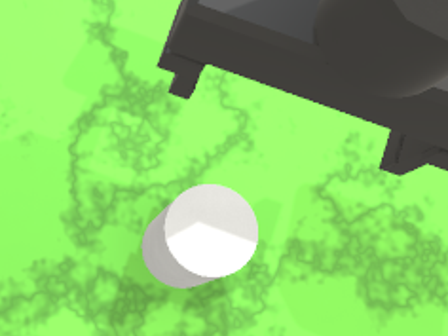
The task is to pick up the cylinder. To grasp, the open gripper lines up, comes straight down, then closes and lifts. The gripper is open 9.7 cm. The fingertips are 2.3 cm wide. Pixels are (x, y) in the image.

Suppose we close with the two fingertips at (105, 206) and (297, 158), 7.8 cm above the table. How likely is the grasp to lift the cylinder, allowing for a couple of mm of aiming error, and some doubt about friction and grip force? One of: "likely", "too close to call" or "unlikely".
unlikely
